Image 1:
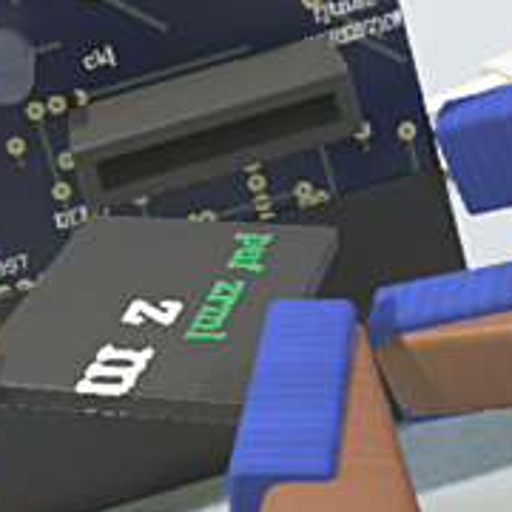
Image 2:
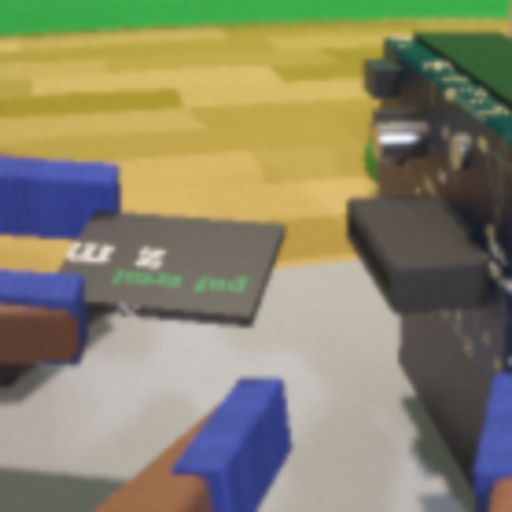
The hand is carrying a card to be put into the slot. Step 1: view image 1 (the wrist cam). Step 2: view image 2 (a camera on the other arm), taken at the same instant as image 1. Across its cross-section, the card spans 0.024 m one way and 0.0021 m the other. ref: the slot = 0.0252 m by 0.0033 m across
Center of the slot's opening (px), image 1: (218, 141)
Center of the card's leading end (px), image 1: (212, 230)
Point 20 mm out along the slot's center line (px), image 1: (239, 208)
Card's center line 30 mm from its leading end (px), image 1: (110, 390)
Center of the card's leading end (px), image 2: (270, 273)
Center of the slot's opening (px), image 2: (367, 252)
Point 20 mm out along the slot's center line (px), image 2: (233, 262)
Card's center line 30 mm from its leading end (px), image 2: (82, 257)
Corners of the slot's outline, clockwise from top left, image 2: (348, 212), (390, 276), (389, 298), (348, 232)
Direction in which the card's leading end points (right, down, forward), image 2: [1.00, 0.08, -0.03]
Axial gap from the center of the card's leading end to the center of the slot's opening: 14.2 mm
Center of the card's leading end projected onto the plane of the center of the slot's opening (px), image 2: (362, 266)
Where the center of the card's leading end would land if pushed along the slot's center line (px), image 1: (199, 181)
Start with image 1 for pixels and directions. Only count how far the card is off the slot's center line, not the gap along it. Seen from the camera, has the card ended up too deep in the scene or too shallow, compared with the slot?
Too deep
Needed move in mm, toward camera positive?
3.5 mm
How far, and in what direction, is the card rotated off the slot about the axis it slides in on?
12 degrees clockwise
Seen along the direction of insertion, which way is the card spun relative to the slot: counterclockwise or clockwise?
It's spun clockwise.
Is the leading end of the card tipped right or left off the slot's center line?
Right
